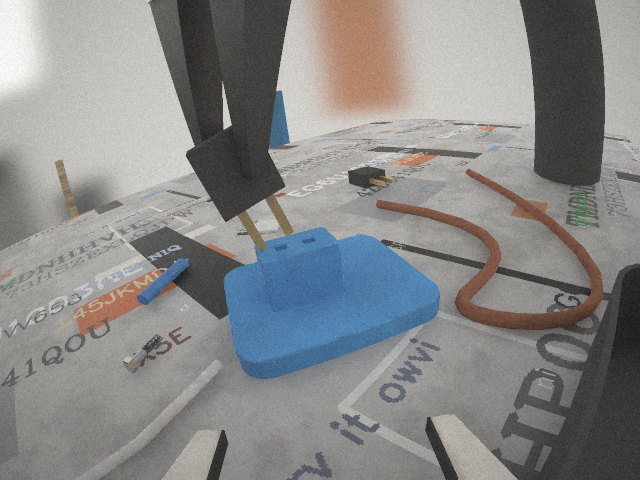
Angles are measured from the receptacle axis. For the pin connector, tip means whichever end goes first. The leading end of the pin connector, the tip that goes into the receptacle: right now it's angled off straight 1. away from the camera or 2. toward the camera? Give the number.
1

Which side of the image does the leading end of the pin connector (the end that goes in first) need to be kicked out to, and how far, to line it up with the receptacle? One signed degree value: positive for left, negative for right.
17°

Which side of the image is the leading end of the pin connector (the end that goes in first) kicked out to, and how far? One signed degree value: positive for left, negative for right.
-17°

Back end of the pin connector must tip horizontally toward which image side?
Right

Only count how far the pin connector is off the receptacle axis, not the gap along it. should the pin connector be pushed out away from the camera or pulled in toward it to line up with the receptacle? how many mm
pushed out away from the camera, 3 mm

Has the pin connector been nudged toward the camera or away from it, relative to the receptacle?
Toward it

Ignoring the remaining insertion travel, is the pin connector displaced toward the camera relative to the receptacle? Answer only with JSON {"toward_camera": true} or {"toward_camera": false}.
{"toward_camera": true}

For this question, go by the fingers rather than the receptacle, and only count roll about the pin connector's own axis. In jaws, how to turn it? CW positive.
-28°

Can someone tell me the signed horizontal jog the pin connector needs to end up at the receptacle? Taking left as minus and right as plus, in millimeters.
+7 mm

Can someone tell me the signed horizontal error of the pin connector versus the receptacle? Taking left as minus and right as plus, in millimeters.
-7 mm

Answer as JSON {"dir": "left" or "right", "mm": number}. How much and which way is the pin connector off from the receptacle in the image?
{"dir": "left", "mm": 7}
